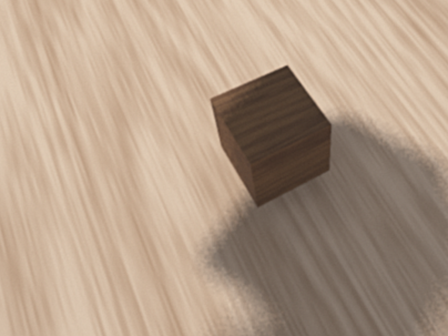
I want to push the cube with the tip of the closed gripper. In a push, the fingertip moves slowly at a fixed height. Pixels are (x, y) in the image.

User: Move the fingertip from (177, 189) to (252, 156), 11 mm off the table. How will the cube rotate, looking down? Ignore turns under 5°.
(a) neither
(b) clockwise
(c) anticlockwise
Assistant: a
